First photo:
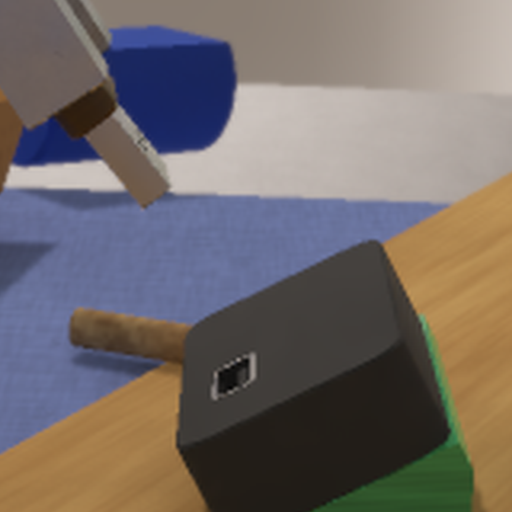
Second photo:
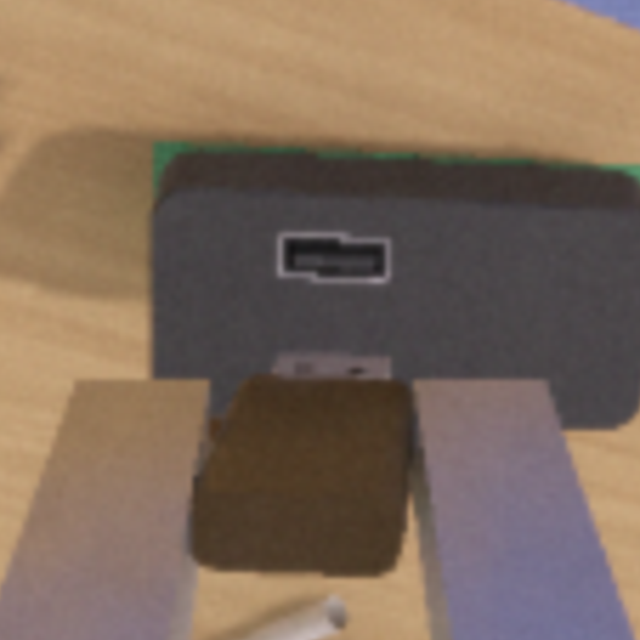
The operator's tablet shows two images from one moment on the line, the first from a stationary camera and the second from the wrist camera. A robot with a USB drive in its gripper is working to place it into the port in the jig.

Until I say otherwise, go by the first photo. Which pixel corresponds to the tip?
x=155, y=187

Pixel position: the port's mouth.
x=234, y=376

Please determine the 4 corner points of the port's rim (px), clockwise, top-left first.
x=217, y=371, x=251, y=355, x=251, y=381, x=216, y=398

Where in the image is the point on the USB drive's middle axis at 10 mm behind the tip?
x=105, y=124

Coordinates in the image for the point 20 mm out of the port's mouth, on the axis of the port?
x=161, y=236

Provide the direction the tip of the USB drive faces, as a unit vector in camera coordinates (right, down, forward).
[0.60, 0.75, 0.29]

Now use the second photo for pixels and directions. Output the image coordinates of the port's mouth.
x=335, y=257

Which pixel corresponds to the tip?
x=334, y=374

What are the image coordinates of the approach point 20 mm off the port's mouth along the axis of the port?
x=336, y=332

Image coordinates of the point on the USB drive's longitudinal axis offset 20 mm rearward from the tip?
x=319, y=436

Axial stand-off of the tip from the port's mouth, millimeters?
25.8 mm

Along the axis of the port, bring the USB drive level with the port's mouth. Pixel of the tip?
x=333, y=274

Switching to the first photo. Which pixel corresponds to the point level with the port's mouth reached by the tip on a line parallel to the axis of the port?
x=249, y=369

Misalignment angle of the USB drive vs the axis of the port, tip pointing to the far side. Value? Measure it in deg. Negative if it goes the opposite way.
4

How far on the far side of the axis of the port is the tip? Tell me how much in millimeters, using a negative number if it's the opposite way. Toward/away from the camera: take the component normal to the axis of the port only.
-0.4

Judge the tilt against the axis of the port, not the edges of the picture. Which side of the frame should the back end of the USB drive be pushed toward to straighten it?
Right
